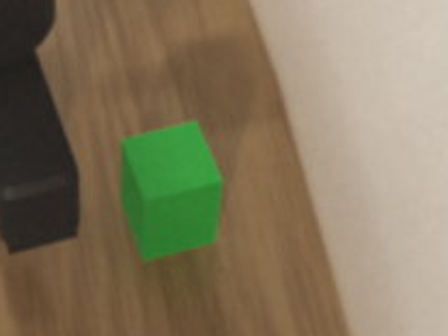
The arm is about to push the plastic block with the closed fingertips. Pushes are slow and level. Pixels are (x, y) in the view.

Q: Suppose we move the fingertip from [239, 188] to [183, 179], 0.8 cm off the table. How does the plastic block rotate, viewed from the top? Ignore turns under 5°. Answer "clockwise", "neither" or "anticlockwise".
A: anticlockwise
